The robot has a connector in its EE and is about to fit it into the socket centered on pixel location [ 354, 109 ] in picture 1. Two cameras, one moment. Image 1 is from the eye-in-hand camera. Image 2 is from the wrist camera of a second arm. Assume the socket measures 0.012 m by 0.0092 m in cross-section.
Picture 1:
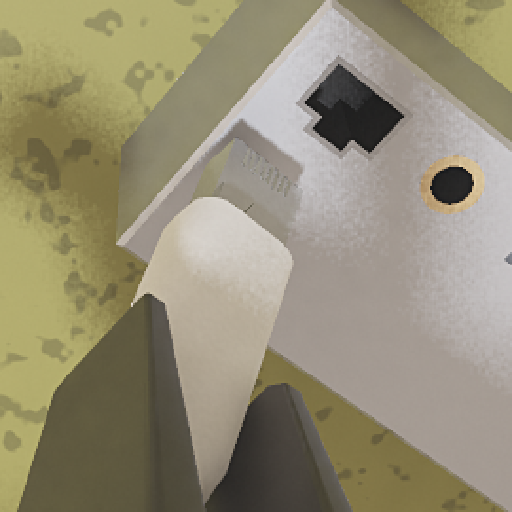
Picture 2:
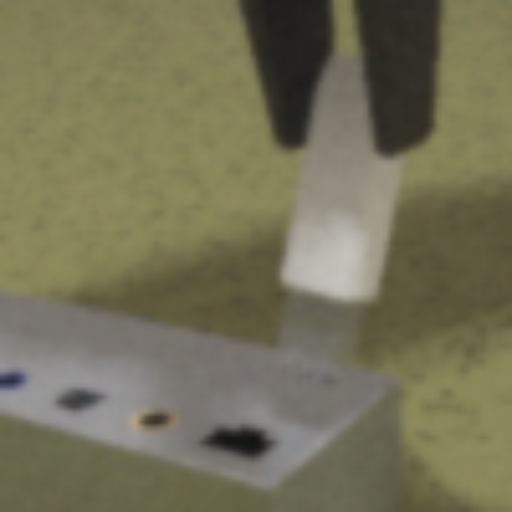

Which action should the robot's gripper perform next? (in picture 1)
Swing the connector's back end 17.9° right and 7.9° towards the camera, pivoting on its leading end. Shift the connector 15 mm right and 2 mm towards the camera. Then guide it straight in.
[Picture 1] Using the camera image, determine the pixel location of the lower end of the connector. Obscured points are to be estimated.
(254, 176)
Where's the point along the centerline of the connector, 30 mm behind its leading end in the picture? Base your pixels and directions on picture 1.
(198, 327)
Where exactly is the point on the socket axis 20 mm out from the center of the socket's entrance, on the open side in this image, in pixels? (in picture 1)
(373, 171)
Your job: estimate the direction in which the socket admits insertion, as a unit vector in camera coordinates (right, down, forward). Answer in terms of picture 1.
[0.02, -0.53, 0.85]
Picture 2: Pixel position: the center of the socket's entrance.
(238, 443)
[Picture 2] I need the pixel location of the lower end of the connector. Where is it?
(310, 375)
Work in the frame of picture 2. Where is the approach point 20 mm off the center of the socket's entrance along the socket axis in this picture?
(230, 337)
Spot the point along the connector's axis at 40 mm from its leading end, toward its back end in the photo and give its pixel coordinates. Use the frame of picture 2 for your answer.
(355, 149)
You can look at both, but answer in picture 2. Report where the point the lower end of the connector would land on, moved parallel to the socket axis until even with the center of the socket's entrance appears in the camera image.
(312, 421)
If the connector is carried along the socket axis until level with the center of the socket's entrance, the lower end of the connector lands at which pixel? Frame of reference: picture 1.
(251, 148)
